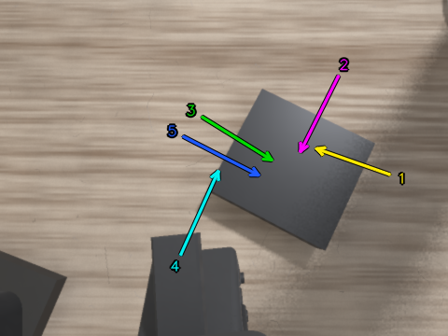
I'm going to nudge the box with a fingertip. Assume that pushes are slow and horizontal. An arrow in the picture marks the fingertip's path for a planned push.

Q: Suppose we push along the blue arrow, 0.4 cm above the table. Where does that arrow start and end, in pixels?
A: From [183, 136] to [258, 175]

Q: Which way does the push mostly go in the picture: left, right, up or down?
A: right

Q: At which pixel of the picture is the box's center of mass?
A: [289, 169]

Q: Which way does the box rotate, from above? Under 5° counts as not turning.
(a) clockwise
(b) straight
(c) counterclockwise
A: c
